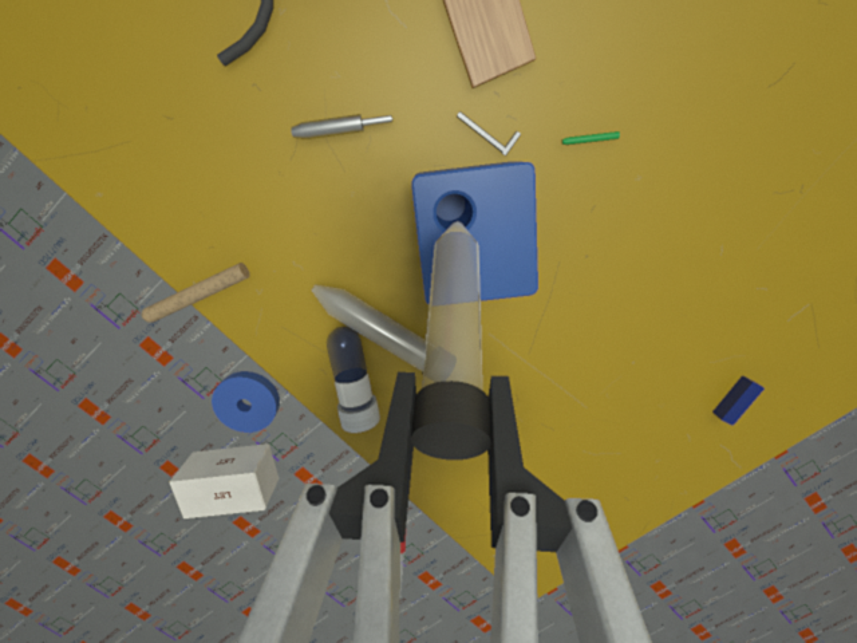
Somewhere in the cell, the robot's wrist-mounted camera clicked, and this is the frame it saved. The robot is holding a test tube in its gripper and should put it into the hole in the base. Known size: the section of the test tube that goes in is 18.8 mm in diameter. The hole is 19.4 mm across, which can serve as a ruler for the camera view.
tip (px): x=457, y=226
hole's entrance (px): x=454, y=213
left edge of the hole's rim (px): x=436, y=213
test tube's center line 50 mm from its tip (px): x=454, y=305
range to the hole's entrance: 23.3 cm
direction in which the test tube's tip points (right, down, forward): [0.07, -0.73, 0.68]

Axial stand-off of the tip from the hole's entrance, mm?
Unclear when looking along the axis: about 28 to 52 mm. A look from the side would help.
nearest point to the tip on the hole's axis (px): x=460, y=221
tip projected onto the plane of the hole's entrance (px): x=452, y=216

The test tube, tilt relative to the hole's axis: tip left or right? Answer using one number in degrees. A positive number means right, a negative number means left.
+4

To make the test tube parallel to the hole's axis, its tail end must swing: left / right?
right

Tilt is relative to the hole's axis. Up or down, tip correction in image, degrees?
Down 27°

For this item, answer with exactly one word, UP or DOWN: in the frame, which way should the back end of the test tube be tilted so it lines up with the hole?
UP

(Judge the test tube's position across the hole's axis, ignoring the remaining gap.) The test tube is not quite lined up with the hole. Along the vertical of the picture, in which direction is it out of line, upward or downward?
Downward

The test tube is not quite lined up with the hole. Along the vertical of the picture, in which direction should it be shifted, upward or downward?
Upward

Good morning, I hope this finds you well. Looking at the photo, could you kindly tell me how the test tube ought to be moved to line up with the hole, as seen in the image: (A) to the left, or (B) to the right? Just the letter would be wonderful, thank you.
B

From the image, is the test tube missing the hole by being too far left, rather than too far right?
Yes
